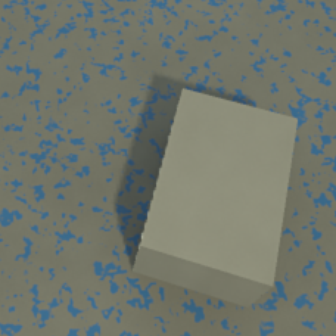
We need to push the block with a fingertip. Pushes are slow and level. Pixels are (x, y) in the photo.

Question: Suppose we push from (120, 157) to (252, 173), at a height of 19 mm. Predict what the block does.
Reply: It slides, and turns clockwise by about 35° (seen from above).

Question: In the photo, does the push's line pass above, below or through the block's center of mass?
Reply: Above it

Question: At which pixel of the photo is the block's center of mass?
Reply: (214, 195)
